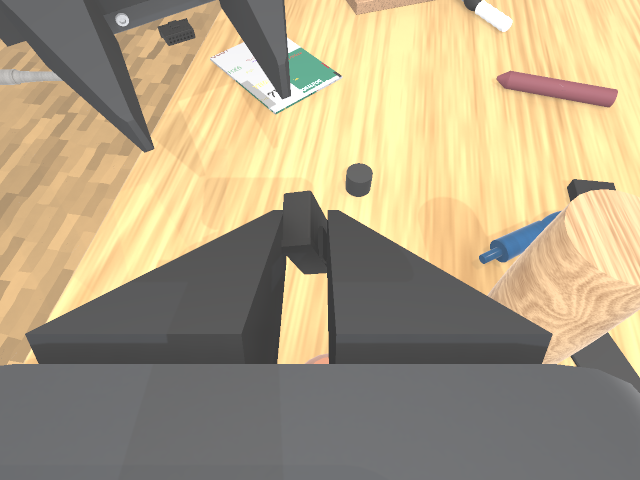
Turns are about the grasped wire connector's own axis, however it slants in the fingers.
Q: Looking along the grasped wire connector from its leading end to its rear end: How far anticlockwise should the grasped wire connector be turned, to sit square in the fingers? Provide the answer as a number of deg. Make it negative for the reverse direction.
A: 14

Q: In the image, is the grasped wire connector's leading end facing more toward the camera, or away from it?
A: away

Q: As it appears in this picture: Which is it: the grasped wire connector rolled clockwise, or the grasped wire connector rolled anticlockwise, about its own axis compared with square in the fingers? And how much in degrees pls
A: anticlockwise, 14 degrees
